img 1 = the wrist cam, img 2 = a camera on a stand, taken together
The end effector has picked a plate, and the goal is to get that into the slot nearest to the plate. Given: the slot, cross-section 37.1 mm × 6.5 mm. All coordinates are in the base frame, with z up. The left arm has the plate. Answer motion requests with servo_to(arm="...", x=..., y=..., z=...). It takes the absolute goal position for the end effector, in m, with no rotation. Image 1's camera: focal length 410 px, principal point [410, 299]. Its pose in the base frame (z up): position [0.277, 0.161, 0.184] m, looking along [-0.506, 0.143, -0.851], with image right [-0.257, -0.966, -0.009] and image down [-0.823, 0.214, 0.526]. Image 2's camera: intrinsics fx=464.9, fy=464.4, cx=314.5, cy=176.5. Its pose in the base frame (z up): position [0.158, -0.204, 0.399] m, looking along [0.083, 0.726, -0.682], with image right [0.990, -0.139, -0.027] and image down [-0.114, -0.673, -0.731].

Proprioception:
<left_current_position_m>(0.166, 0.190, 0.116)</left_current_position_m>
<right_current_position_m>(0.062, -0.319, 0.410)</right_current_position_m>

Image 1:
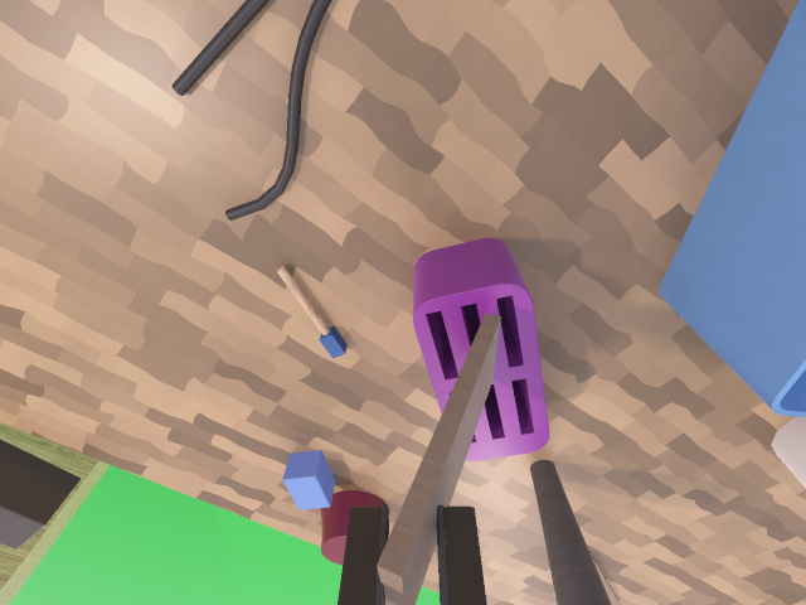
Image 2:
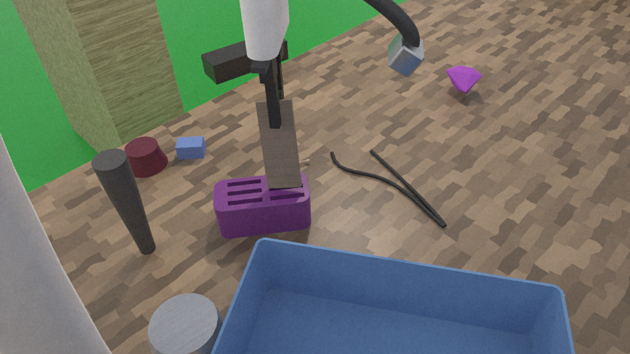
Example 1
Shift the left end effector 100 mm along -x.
servo_to(arm="left", x=0.066, y=0.190, z=0.116)
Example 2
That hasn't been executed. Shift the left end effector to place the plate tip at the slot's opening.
servo_to(arm="left", x=0.167, y=0.194, z=0.111)
